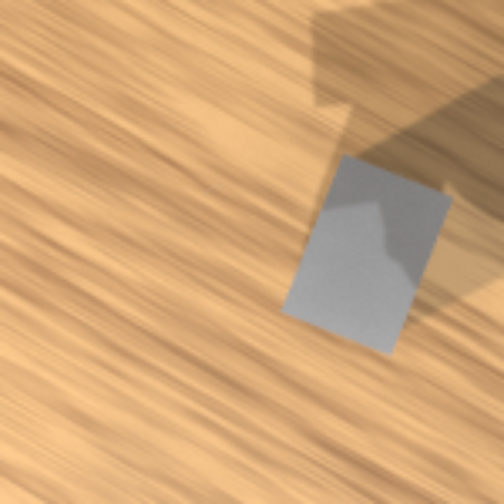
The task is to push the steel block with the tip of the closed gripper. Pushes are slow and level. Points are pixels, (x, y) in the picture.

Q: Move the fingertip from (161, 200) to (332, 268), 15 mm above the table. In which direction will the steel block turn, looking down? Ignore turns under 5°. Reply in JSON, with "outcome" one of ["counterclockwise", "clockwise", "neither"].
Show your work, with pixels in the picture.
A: In the picture, it goes mostly right.
The center of mass is at (365, 252).
The push's line passes below the center of mass.
Pushing right, below the center of mass, turns it counterclockwise.
Answer: {"outcome": "counterclockwise"}
